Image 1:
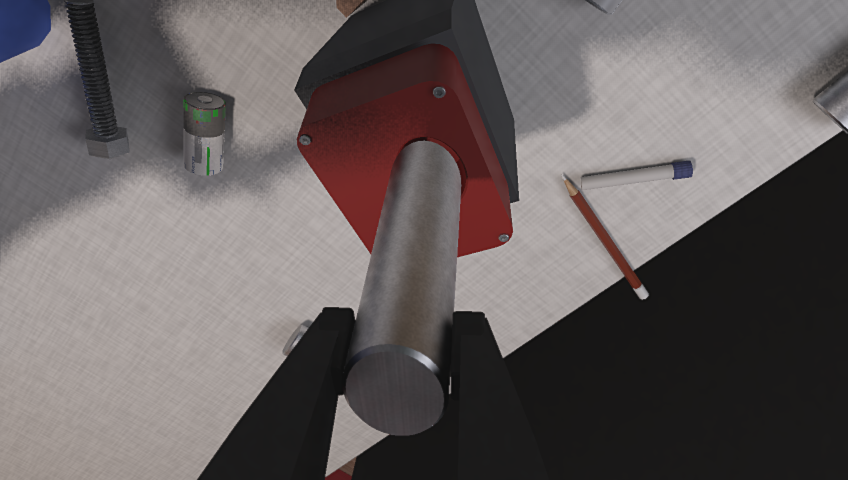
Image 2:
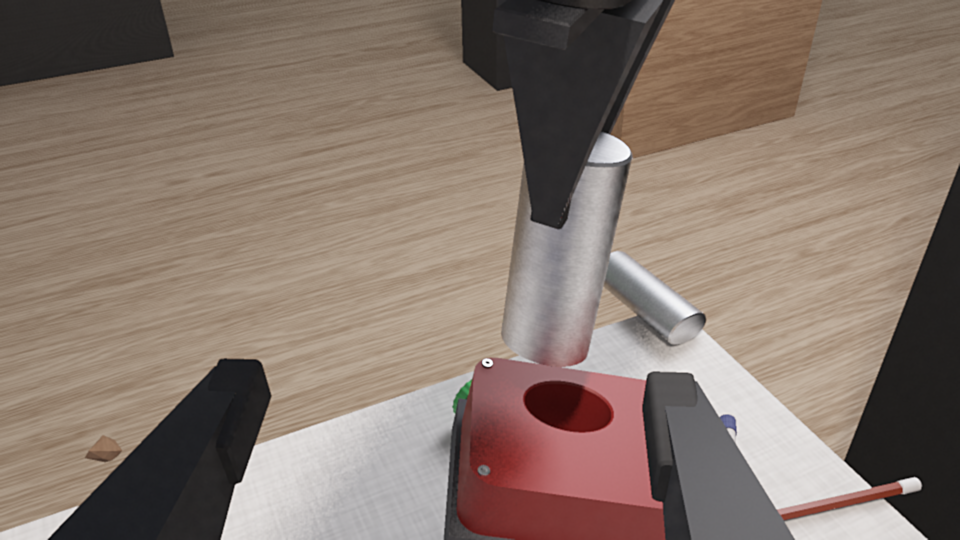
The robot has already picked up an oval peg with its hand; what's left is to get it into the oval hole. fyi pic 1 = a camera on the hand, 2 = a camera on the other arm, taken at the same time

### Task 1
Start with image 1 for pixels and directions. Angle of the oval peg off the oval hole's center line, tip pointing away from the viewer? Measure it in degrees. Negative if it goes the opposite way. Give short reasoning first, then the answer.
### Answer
If it were straight, the oval peg would be seen about 39° from end-on
It's seen about 34° from end-on
Its tail end leans 39 - 34 = 5° toward the viewer, so its tip points away from the viewer
Answer: 5
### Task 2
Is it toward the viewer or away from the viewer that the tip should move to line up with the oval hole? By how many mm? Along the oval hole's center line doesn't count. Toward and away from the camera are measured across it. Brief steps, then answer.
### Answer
Image 1: tip at (425, 182), oval hole at (432, 174)
Image 2: tip at (544, 344), oval hole at (568, 405)
Let g be the gap along the axis, d the offset away from image 1's camera, and s the offset to the right in image 1
s ≈ -2.2 mm
In image 1 it looks 3.1 mm out along the axis: 0.61 g + 0.79 d + 0.01 s = 3.1
In image 2 it looks 19.3 mm out along the axis: 0.72 g - 0.09 d + 0.69 s = 19.3
Solving: g = 26.8 mm, d = -16.8 mm
Answer: 16.8 mm away
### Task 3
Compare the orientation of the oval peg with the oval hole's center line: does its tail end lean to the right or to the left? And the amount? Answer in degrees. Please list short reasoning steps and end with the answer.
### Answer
Tip at (425, 182)
50 mm back along its center line: (411, 280)
If it were straight, that would be at (420, 289)
The difference has a component of 8.6 px to the left
At about 3.44 px/mm, that's 8.6 / 3.44 = 2.5 mm
Its tail end leans asin(2.5 / 50) = 3° that way, so its tip points to the right
Answer: 3° left
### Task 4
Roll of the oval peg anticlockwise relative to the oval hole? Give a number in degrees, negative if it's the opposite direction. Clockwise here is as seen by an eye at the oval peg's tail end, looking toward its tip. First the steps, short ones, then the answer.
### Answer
Across its tip, its midline runs from (394, 182) to (457, 183)
Matched to the oval hole, that would run from (397, 191) to (455, 173)
So it's rolled about 21° clockwise
Answer: -21
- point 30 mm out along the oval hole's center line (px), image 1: (430, 223)
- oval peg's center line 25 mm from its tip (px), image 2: (552, 294)
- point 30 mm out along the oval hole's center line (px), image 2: (587, 352)
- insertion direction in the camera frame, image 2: [-0.17, 0.79, 0.59]
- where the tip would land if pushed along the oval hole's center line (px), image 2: (529, 391)
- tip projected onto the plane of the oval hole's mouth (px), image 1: (428, 140)
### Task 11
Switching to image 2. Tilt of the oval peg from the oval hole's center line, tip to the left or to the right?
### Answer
right
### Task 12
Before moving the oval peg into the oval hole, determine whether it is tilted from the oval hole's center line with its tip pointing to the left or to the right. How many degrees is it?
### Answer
5° right
